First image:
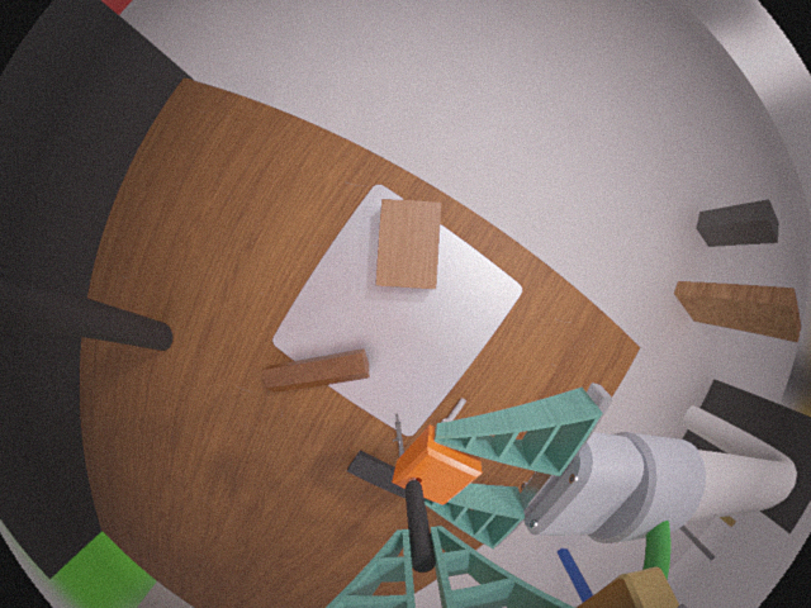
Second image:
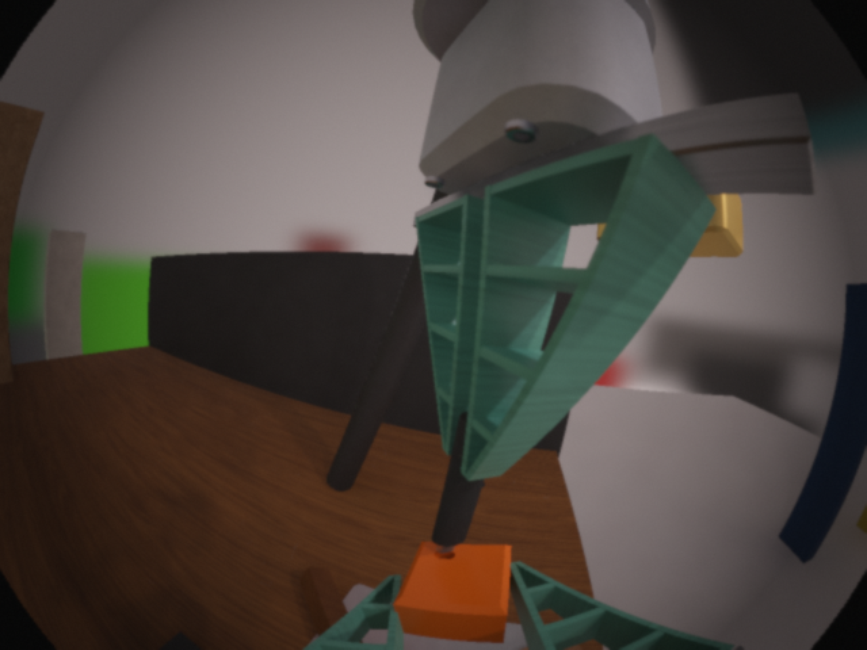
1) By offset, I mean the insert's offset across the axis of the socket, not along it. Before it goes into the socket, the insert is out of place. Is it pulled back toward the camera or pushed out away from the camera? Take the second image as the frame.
Pushed out
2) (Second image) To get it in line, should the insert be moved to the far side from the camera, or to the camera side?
To the camera side, 1.6 mm.
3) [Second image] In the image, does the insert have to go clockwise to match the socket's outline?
Yes.
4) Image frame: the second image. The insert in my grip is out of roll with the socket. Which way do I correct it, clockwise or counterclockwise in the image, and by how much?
Clockwise, by 35°.
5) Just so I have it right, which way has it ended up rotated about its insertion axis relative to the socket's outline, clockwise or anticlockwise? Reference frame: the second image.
Anticlockwise
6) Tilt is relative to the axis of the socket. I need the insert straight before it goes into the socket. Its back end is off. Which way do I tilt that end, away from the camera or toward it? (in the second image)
Away from the camera.
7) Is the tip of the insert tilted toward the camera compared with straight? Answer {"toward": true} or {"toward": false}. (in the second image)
{"toward": false}
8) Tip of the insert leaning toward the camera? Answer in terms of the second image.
No
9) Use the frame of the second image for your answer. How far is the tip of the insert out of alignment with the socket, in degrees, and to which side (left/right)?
13 degrees, left
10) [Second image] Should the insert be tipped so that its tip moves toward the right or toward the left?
Its tip should move toward the right.
